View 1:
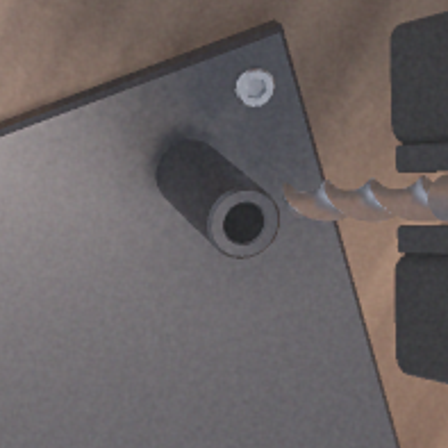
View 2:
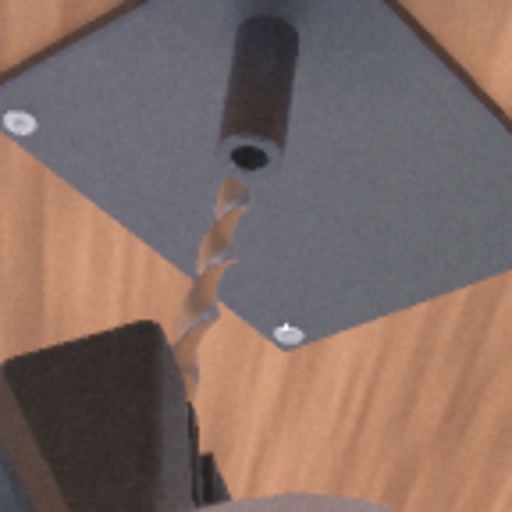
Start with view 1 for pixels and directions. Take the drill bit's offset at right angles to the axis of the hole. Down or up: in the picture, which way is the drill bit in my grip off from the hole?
up
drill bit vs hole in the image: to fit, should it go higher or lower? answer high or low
low
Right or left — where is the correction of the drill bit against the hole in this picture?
Left
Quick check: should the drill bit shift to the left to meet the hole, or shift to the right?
It should shift to the left.
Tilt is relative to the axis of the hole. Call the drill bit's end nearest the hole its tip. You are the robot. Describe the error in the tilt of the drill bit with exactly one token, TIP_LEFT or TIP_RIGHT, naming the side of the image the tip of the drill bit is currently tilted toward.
TIP_LEFT
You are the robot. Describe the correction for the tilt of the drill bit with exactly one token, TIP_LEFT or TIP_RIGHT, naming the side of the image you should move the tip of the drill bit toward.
TIP_RIGHT
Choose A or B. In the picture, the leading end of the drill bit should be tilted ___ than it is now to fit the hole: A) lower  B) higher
B
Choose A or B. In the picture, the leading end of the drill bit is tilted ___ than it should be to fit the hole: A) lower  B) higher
A
